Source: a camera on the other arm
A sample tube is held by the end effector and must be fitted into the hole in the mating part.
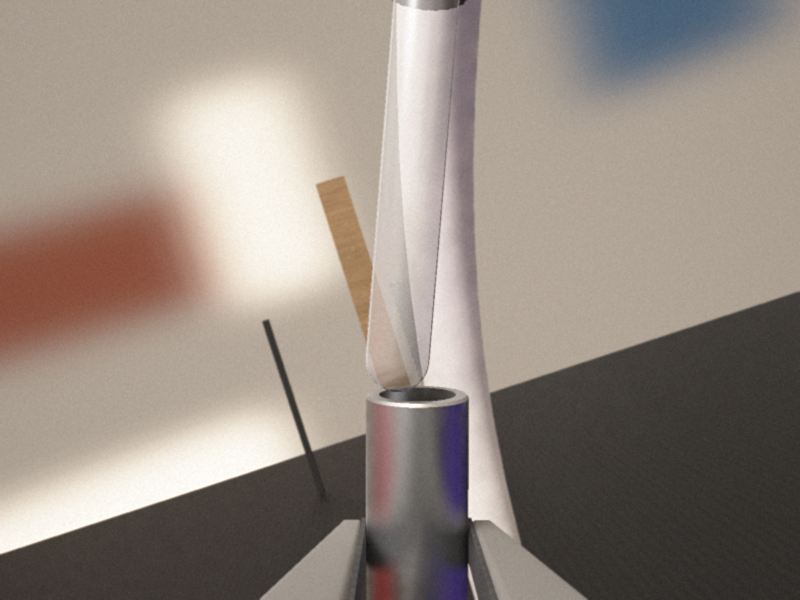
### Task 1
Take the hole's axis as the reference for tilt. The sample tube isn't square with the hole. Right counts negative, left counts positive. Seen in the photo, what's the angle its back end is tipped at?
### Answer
-5°

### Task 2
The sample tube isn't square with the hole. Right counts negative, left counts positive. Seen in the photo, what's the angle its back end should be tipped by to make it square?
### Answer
5°

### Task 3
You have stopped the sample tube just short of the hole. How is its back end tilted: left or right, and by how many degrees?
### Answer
Right, 5°

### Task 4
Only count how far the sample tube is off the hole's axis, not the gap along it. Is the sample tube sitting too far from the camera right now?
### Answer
Yes

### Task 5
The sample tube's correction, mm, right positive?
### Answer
3.3 mm

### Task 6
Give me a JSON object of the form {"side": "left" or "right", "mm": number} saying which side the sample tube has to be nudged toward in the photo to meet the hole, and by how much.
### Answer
{"side": "right", "mm": 3.3}

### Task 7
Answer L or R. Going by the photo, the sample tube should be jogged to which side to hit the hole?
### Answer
R
